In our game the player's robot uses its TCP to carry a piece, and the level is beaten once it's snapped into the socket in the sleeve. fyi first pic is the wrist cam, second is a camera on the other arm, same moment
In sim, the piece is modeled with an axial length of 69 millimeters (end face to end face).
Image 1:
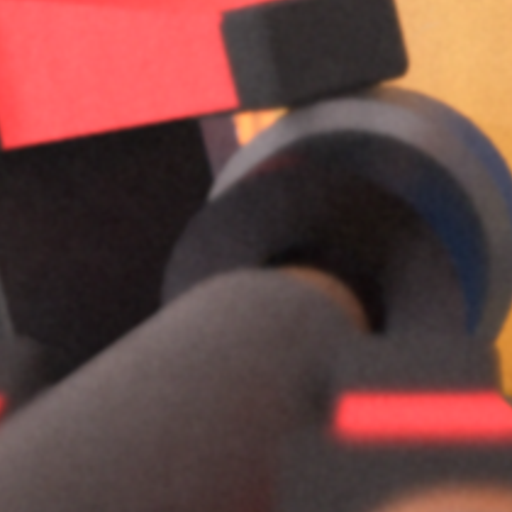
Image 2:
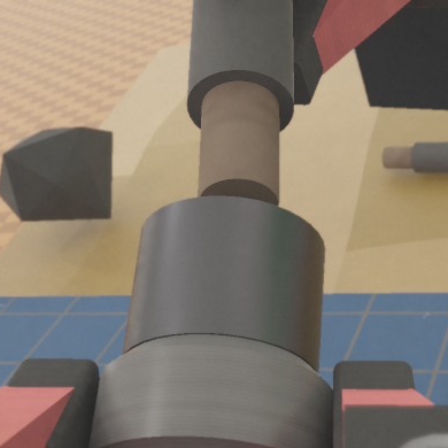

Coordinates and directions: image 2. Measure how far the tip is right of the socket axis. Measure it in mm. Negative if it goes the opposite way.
0.1
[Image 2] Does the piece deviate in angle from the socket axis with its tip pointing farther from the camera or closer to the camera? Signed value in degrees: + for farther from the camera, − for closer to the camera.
-4
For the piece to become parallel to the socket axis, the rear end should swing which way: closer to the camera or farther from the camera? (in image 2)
closer
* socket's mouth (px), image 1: [312, 318]
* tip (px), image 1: [297, 341]
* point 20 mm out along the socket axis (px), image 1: [230, 424]
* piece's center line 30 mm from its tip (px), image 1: [178, 474]
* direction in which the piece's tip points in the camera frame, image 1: [0.08, -0.10, 0.99]
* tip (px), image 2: [238, 202]
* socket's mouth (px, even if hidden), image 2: [233, 246]
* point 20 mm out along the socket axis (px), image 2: [250, 79]
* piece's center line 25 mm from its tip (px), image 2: [242, 18]
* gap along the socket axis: 5.0 mm
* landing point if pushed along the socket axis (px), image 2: [234, 247]
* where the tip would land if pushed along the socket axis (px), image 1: [315, 318]
